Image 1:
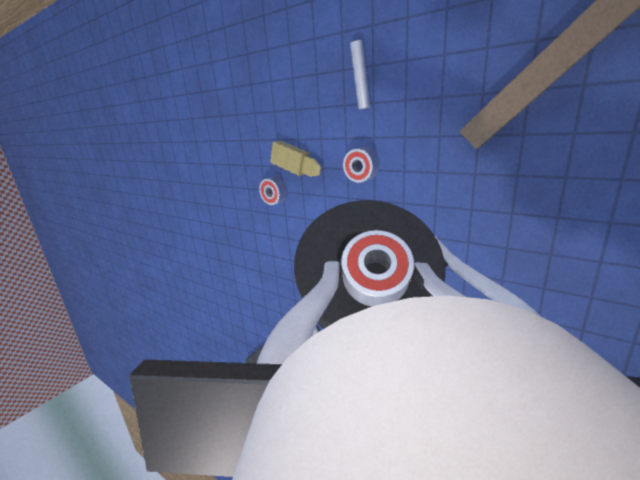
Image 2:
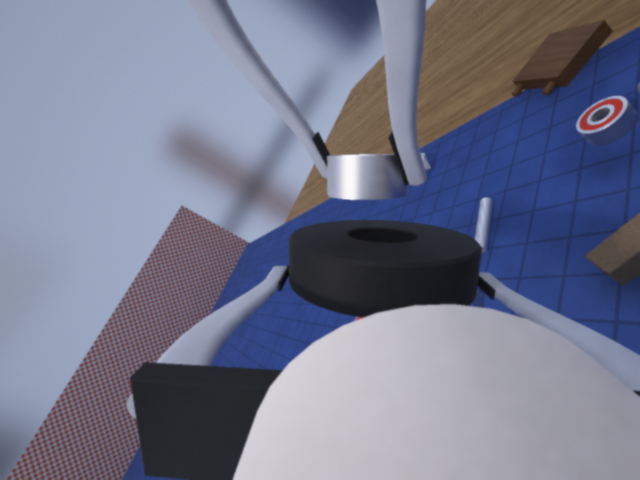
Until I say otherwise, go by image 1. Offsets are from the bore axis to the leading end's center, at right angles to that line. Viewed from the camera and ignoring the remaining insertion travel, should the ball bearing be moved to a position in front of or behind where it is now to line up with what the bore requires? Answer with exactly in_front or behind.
behind
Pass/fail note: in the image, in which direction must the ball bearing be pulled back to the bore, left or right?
Left
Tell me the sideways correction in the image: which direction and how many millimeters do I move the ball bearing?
Left, 6.5 mm
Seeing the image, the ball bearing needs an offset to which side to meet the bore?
The left
